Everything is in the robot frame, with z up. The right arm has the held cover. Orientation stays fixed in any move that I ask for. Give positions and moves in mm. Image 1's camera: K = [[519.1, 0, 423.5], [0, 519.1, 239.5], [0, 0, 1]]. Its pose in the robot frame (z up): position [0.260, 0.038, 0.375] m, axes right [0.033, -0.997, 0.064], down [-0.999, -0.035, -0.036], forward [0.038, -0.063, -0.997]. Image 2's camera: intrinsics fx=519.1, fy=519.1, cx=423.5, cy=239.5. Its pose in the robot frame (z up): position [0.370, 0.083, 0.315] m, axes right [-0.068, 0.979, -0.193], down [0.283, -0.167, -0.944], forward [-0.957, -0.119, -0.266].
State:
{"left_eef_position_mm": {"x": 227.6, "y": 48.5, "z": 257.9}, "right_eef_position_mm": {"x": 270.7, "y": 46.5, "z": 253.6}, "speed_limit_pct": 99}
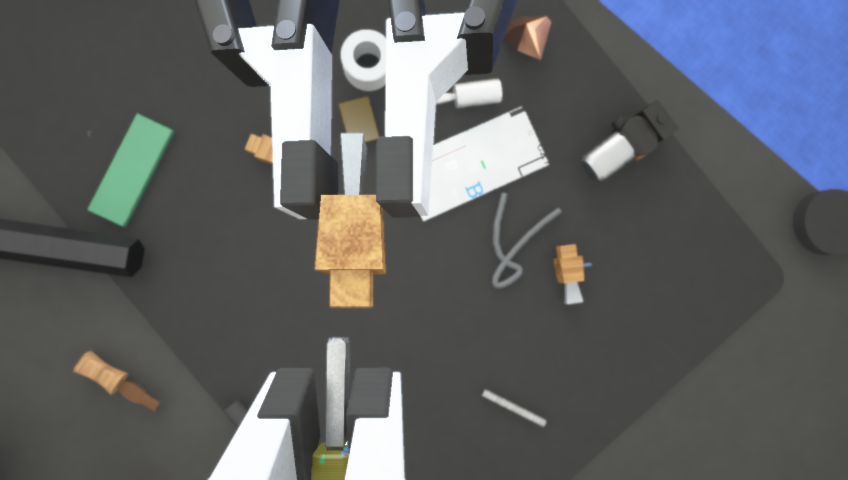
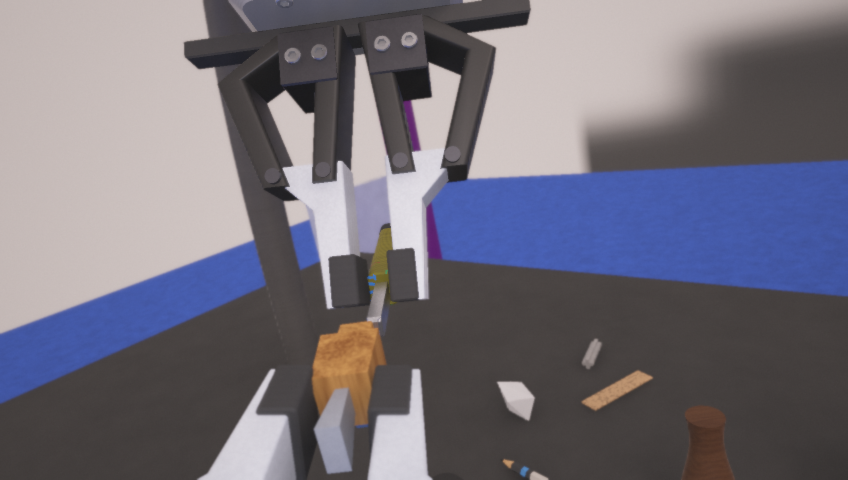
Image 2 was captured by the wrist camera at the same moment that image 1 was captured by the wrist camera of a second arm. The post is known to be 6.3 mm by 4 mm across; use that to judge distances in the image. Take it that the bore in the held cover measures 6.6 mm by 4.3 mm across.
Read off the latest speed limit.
99%

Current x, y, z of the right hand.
{"x": 270.7, "y": 46.5, "z": 253.6}

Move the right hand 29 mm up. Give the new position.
{"x": 270.7, "y": 46.5, "z": 282.6}
